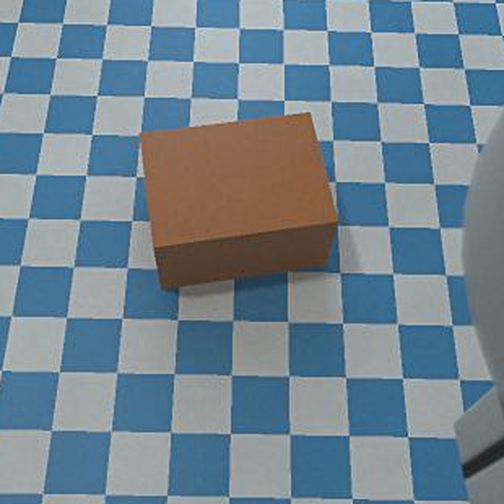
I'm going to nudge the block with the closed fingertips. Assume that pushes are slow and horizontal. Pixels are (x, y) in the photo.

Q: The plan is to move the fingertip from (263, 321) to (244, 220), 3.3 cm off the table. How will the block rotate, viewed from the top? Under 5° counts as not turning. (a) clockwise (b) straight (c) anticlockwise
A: b
